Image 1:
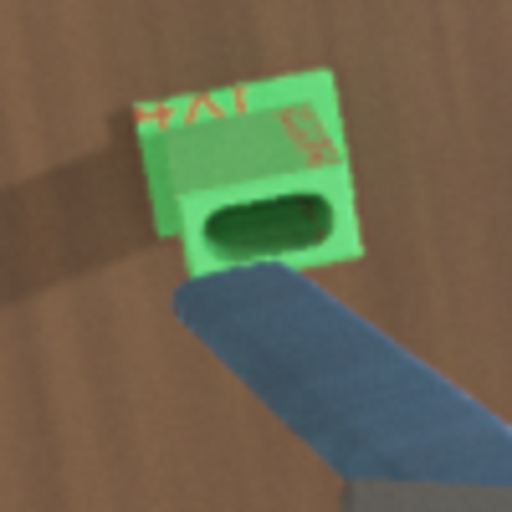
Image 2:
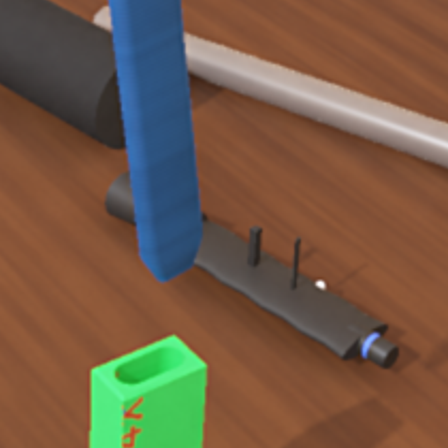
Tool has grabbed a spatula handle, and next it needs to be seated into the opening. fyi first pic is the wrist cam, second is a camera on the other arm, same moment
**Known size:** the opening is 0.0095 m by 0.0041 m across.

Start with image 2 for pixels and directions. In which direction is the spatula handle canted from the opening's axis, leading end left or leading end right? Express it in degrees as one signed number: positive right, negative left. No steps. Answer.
+6.7
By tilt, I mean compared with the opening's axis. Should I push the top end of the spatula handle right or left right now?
Right
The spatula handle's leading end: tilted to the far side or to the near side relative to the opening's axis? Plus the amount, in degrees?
4.9° to the far side
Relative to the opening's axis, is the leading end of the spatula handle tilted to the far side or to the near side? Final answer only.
far side
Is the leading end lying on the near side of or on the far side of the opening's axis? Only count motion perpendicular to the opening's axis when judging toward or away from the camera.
far side
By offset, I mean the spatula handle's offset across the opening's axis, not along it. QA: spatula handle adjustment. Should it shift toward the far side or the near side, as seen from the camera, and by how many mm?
Near side, 3.1 mm
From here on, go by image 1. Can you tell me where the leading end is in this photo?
[222, 282]
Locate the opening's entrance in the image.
[268, 227]
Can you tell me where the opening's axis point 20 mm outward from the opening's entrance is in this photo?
[285, 278]
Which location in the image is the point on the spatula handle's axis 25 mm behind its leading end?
[300, 347]
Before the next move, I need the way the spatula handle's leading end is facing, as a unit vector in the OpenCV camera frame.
[-0.16, -0.16, 0.97]
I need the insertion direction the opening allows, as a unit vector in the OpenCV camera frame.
[-0.02, -0.19, 0.98]
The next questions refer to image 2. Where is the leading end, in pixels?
[174, 270]
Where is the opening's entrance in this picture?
[149, 365]
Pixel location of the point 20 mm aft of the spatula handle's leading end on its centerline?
[159, 134]
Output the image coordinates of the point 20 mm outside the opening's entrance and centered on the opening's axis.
[154, 228]
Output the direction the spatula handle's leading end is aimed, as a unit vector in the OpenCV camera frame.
[0.09, 0.81, 0.58]
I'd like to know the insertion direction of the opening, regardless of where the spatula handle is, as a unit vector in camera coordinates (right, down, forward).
[-0.03, 0.86, 0.51]
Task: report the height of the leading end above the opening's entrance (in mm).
11.8
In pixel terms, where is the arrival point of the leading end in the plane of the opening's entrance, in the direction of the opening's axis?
[171, 349]
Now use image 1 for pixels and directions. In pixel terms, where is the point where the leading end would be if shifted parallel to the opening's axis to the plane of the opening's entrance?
[216, 251]
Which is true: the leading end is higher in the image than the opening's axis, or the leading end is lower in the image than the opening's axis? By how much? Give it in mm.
1.7 mm lower
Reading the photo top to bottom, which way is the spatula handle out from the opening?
Toward the bottom
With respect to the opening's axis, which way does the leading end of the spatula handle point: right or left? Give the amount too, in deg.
8.1° left
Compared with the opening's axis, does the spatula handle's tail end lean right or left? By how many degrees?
8.1° right
